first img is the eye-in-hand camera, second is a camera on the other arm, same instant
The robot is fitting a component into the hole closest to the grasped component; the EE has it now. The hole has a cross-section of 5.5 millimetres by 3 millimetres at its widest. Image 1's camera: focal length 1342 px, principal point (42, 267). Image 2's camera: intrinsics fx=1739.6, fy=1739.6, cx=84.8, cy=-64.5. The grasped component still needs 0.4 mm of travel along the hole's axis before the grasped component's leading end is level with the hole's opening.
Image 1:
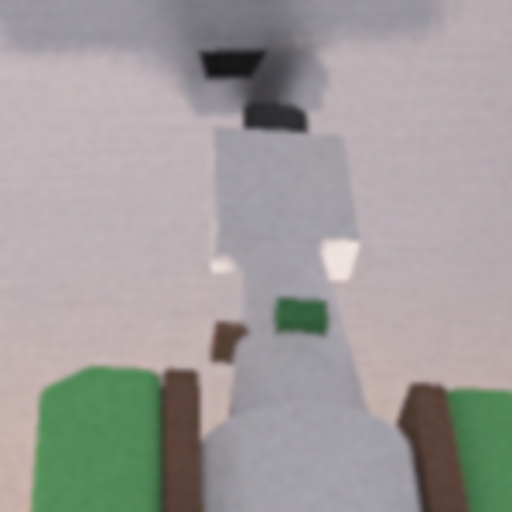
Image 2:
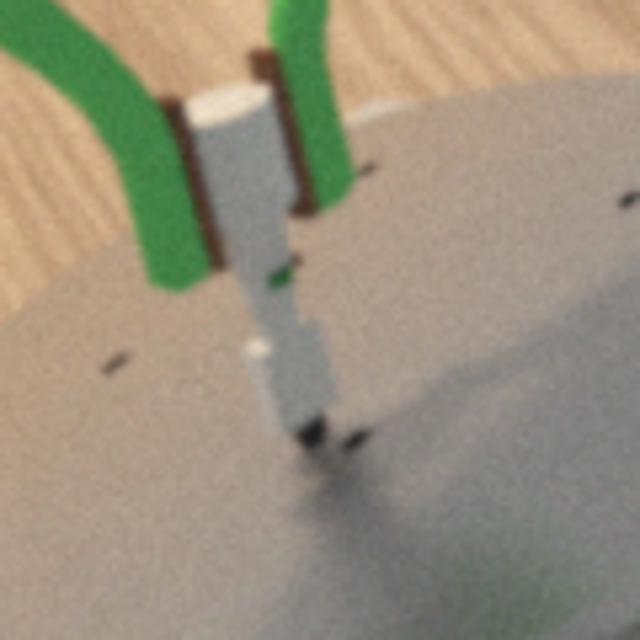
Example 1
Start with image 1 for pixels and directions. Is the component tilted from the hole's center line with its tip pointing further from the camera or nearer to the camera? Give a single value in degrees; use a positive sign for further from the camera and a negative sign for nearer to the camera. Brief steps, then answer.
If it were straight, the component would be seen about 46° from end-on
It's seen about 39° from end-on
Its rear end leans 46 - 39 = 7° nearer to the camera, so its tip points further from the camera
Answer: 7
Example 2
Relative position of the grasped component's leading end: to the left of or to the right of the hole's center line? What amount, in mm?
right, 2.1 mm
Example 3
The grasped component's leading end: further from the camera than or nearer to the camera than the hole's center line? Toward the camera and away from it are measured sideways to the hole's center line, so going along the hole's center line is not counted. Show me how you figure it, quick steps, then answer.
Image 1: tip at (270, 111), hole at (231, 64)
Image 2: tip at (310, 447), hole at (355, 440)
Let g be the gap along the axis, d the offset away from image 1's camera, and s the offset to the right in image 1
s ≈ 2.1 mm
In image 1 it looks 4.4 mm out along the axis: 0.69 g + 0.72 d - 0.01 s = 4.4
In image 2 it looks -5.7 mm across the axis (right is positive): -0.76 d - 0.66 s = -5.7
Solving: g = 0.5 mm, d = 5.7 mm
Answer: further
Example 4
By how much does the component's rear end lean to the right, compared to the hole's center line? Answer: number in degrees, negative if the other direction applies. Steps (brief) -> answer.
Tip at (270, 111)
30 mm back along its center line: (297, 407)
If it were straight, that would be at (351, 428)
The difference has a component of 46.6 px to the left
At about 15.59 px/mm, that's 46.6 / 15.59 = 3.0 mm
Its rear end leans asin(3.0 / 30) = 6° that way, so its tip points to the right
Answer: -6
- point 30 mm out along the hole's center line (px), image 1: (306, 385)
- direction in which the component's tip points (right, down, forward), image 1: [0.06, -0.72, 0.69]
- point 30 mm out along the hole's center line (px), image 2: (266, 240)
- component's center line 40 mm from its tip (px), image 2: (236, 164)
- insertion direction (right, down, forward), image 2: [0.40, 0.89, 0.21]
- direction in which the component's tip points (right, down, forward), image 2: [0.26, 0.94, 0.21]
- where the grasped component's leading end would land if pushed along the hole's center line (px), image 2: (311, 449)
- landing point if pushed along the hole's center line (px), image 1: (269, 108)
